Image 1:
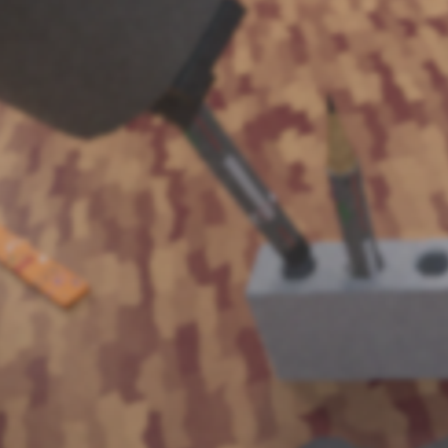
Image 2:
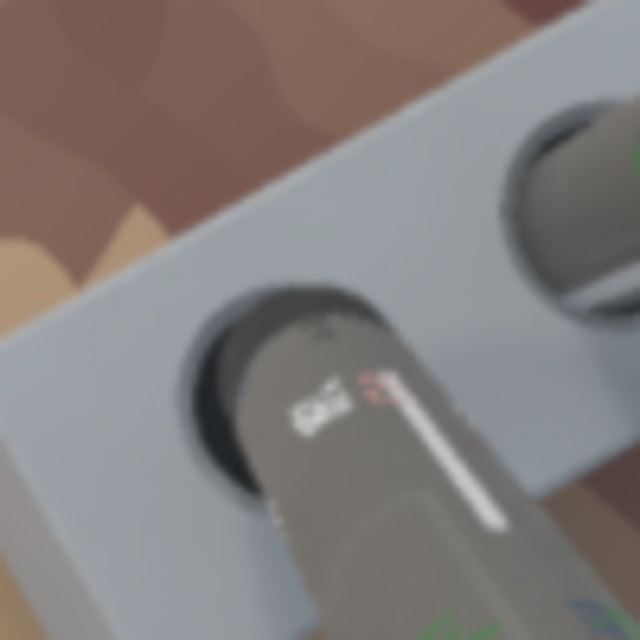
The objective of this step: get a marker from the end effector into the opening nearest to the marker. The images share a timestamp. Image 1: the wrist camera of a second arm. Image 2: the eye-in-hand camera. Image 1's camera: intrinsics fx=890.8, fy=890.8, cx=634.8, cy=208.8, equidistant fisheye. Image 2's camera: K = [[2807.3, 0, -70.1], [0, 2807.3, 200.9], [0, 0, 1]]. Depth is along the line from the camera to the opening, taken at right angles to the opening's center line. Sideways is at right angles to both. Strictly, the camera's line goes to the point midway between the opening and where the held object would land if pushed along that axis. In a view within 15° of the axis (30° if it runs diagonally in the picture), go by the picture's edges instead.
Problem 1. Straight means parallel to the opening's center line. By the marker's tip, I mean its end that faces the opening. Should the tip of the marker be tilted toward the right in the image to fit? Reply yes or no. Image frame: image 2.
no
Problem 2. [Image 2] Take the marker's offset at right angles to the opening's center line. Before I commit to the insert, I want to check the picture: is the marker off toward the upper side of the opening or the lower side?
It's off toward the upper side in the picture.
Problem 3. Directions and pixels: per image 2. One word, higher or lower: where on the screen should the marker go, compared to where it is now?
lower
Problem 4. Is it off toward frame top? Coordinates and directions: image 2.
Yes
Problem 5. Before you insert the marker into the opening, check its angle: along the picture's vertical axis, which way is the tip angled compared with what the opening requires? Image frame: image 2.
Up
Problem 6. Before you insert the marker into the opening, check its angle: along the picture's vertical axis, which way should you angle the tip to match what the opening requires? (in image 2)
Down
